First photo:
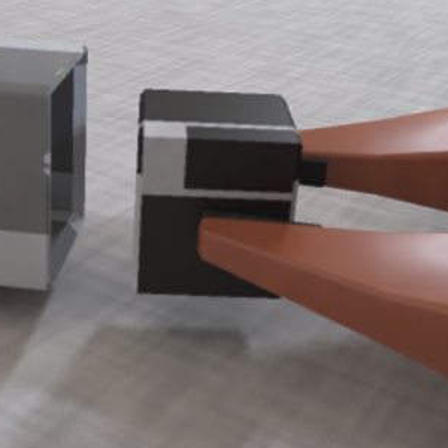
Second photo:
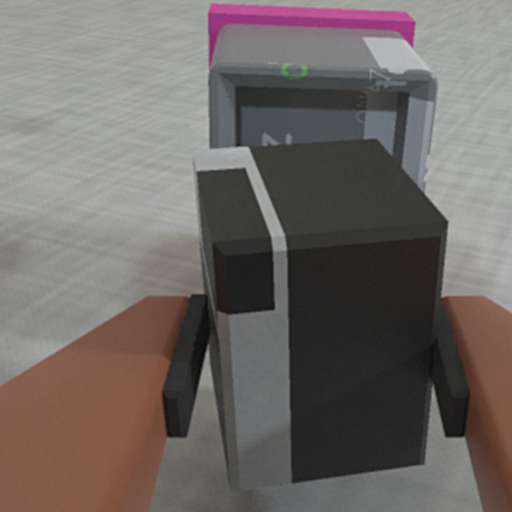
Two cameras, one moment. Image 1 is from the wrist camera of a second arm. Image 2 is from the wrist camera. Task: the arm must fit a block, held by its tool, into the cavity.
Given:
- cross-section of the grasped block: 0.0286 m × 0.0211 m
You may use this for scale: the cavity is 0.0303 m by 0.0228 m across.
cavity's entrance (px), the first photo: (69, 162)
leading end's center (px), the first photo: (135, 188)
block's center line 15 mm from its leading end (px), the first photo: (223, 191)
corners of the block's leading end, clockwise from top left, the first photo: (139, 95), (133, 228), (131, 285), (137, 139)
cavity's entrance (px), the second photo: (318, 204)
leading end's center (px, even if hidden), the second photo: (286, 254)
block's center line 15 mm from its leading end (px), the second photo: (311, 315)
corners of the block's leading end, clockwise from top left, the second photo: (200, 155), (366, 144), (359, 337), (216, 353)
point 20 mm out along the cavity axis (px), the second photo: (329, 270)
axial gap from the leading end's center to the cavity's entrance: 13 mm
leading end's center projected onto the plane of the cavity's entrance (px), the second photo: (284, 215)
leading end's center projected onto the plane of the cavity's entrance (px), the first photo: (63, 181)
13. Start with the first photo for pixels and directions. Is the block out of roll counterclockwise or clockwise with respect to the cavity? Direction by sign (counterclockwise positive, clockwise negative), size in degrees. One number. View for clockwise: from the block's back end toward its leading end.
3
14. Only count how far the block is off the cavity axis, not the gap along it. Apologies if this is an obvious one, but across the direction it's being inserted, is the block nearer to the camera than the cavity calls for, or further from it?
nearer
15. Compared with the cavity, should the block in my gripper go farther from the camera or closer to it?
It should go farther from the camera.
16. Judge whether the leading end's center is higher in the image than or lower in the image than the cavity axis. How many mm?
lower, 3 mm
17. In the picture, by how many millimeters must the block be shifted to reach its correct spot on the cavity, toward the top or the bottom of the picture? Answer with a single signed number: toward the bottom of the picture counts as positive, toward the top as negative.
-3 mm
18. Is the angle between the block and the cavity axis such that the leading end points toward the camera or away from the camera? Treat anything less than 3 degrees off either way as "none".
toward
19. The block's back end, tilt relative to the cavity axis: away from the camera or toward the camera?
away
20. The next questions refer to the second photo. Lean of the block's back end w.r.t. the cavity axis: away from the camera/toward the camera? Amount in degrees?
away, 2 degrees
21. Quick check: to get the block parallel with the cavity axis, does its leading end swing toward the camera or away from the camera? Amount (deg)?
away, 2 degrees
